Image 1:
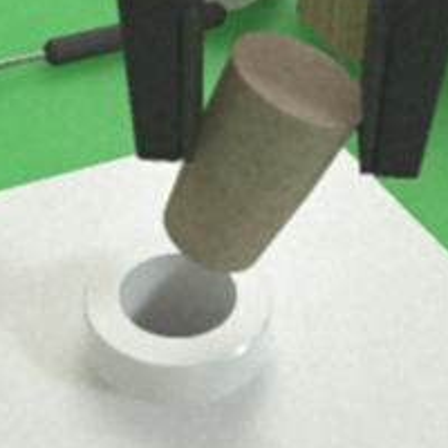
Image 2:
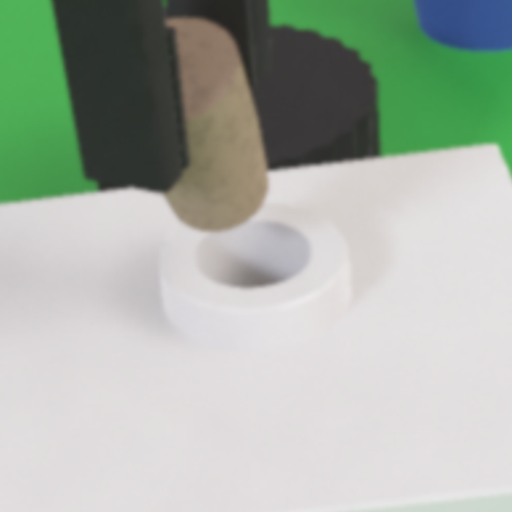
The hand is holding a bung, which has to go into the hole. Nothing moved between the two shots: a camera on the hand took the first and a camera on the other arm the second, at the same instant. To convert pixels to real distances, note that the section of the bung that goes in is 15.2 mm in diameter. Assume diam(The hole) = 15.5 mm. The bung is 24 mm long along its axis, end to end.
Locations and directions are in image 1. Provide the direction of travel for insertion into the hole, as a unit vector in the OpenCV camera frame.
[0.00, 0.85, 0.52]
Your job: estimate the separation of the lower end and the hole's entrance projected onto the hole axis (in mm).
12.3
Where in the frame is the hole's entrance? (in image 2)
[252, 253]
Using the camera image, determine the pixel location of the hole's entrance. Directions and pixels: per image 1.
[178, 293]
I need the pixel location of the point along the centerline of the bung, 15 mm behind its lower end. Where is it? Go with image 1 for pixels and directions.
[263, 141]
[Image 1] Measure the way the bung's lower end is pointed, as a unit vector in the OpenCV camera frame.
[-0.38, 0.77, 0.51]
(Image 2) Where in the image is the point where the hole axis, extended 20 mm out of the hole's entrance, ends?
[241, 123]
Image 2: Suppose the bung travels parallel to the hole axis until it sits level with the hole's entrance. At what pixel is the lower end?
[226, 269]
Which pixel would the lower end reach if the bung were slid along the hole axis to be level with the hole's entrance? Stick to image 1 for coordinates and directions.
[210, 306]
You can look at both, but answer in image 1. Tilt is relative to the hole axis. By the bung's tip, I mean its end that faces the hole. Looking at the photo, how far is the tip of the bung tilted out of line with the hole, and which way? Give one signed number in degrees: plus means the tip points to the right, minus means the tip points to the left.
-22°
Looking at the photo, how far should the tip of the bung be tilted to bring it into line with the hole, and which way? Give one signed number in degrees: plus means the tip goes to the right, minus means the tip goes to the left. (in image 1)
22°
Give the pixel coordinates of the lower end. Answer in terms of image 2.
[218, 189]
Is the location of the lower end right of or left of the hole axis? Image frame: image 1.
Right
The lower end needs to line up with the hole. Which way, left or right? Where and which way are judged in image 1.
Left
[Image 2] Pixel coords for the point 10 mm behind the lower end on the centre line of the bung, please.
[200, 143]
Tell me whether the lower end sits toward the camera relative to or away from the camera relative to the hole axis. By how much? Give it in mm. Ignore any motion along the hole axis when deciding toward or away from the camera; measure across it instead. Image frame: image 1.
2.2 mm toward
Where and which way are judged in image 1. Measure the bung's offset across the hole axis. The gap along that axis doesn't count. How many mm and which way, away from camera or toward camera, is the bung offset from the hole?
2.2 mm toward the camera.
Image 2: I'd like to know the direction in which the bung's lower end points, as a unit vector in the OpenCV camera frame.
[0.30, 0.60, 0.74]
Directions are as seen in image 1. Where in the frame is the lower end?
[211, 232]
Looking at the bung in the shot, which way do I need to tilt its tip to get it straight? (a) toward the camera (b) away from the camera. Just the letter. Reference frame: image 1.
a
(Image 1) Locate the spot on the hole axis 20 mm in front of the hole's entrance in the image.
[177, 169]
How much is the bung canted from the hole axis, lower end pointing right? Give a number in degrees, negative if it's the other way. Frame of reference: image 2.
10
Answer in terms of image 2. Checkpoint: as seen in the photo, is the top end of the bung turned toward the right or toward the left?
left
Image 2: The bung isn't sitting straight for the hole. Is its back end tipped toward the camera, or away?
Toward
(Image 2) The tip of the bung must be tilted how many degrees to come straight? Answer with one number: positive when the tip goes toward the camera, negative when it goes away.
+20°
